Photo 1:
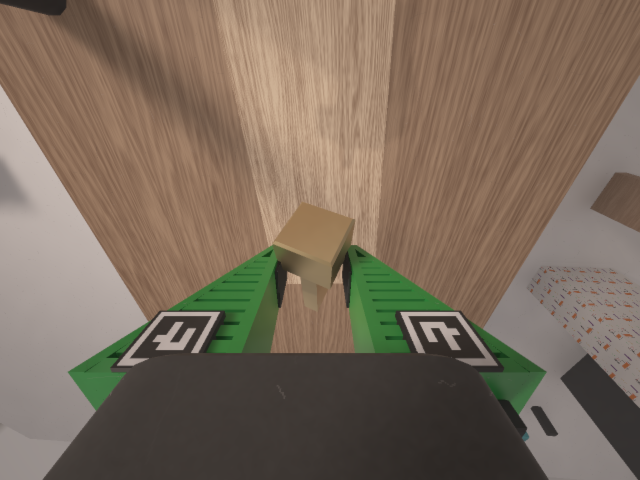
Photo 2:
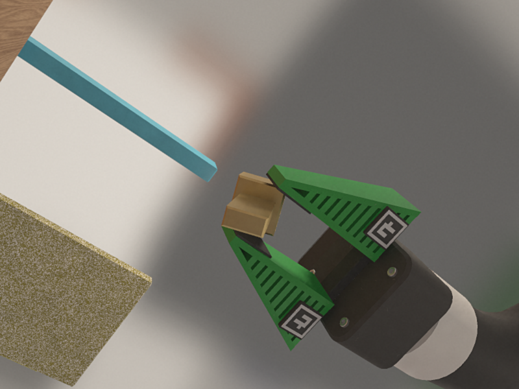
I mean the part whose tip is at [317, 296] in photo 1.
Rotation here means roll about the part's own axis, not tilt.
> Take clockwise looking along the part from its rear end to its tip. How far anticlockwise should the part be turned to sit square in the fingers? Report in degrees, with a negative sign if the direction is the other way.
25
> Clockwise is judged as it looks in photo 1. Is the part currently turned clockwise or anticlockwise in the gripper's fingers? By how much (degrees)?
25 degrees clockwise
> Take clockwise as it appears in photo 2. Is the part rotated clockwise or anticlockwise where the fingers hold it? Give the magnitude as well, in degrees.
25 degrees anticlockwise
